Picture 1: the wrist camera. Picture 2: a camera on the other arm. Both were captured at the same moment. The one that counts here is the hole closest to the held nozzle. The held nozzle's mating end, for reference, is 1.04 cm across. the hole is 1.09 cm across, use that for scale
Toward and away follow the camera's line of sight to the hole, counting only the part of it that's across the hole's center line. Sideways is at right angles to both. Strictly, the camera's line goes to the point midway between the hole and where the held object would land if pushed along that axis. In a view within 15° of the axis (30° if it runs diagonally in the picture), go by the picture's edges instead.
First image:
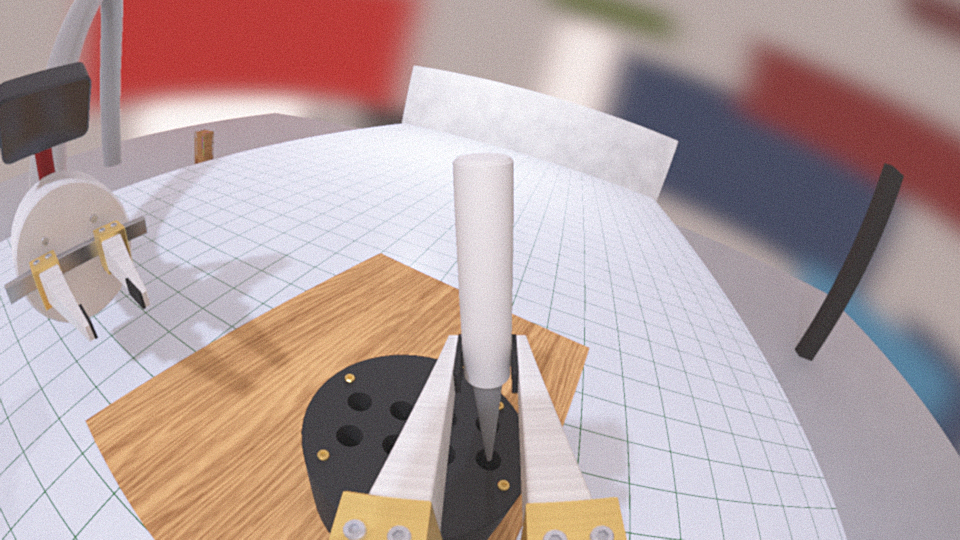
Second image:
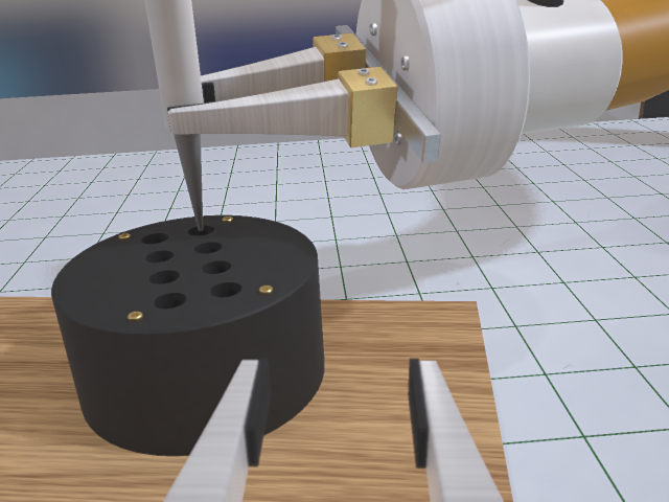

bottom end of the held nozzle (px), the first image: (489, 458)
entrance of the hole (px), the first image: (488, 459)
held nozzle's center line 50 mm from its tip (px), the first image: (487, 369)
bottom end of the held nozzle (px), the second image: (200, 229)
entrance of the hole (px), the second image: (201, 230)
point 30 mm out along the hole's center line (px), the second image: (190, 160)
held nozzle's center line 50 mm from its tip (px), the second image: (185, 121)
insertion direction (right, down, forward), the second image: [0.05, 0.91, 0.42]
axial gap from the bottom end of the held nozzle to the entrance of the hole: 0.0 cm
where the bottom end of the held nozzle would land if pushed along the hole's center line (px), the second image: (200, 230)
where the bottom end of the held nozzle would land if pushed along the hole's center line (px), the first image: (488, 459)

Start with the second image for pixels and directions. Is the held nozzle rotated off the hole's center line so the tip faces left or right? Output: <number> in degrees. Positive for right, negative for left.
0

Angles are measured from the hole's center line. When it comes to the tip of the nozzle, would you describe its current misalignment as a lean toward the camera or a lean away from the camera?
Away

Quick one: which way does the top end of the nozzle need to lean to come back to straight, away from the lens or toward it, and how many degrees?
Away from the lens, 15°

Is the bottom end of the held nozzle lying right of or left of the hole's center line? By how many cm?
0.0 cm
